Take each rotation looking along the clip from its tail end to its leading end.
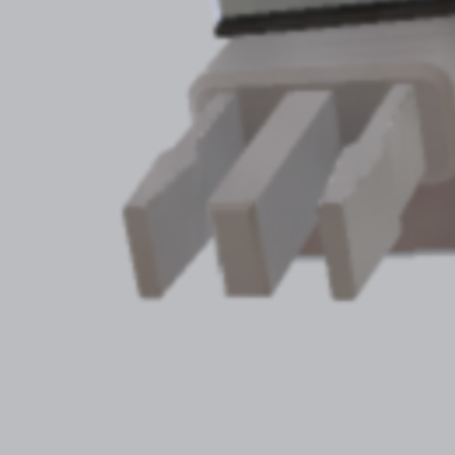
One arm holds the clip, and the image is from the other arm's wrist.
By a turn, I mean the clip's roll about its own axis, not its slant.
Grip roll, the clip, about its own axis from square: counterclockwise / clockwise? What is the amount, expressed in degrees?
Counterclockwise, 2°
